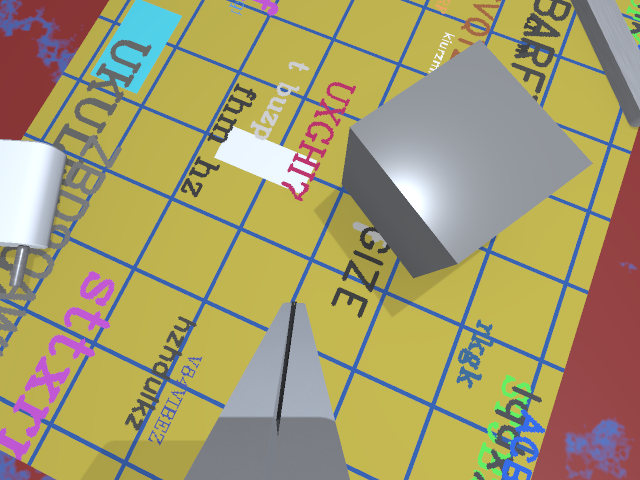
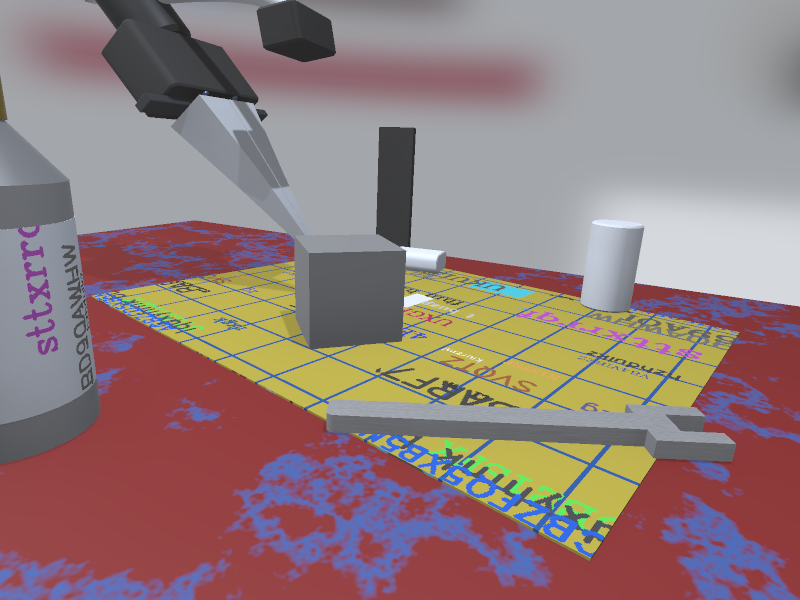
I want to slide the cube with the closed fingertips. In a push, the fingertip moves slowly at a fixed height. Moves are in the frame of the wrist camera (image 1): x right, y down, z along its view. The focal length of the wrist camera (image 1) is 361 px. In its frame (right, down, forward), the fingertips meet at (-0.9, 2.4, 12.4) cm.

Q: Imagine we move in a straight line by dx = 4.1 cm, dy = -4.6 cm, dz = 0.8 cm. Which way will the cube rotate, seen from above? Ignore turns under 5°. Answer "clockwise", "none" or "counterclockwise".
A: clockwise

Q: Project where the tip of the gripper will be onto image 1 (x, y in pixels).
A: (408, 178)

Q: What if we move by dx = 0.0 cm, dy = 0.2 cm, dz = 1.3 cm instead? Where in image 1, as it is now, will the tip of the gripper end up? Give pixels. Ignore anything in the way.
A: (297, 307)

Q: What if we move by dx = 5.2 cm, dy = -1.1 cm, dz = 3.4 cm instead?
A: (418, 269)

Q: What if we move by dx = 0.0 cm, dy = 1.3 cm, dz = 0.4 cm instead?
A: (295, 342)

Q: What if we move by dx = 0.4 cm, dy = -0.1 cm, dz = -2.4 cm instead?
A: (302, 322)

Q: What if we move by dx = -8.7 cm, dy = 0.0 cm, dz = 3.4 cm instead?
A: (102, 294)

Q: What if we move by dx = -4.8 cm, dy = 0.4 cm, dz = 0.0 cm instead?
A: (154, 320)

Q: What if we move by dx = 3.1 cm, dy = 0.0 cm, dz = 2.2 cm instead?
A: (374, 298)

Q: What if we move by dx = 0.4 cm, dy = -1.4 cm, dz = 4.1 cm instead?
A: (308, 261)
